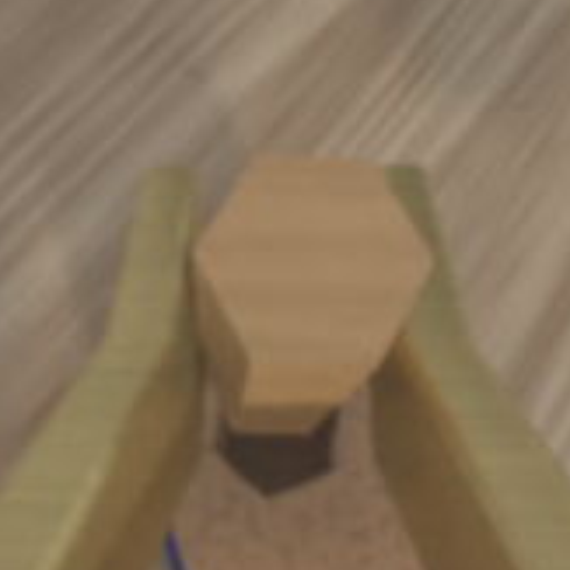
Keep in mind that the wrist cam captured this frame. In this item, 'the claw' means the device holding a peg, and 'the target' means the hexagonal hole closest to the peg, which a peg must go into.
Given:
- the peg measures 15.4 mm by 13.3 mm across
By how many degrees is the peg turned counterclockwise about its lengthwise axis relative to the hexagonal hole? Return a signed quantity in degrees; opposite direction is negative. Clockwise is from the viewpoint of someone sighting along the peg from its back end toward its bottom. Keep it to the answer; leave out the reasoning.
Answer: -21
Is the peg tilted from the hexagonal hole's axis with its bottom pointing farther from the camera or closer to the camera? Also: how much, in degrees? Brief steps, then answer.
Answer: If it were straight, the peg would be seen about 20° from end-on
It's seen about 8° from end-on
Its back end leans 20 - 8 = 12° closer to the camera, so its bottom points farther from the camera
=> Farther, 12 deg
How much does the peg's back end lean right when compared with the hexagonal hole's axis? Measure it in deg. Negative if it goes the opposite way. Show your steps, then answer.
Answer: Bottom at [270, 367]
50 mm back along its center line: [313, 256]
If it were straight, that would be at [278, 110]
The difference has a component of 40.1 px right
At about 15.13 px/mm, that's 40.1 / 15.13 = 2.7 mm
Its back end leans asin(2.7 / 50) = 3° that way, so its bottom points left
=> 3
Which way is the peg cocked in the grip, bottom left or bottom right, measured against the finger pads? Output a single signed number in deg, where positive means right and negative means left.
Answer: -4
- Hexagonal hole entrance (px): [276, 425]
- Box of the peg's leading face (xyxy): [204, 304, 337, 434]
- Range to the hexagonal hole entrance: 13.8 cm
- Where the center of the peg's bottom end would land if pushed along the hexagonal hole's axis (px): [269, 435]
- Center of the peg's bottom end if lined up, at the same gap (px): [279, 357]
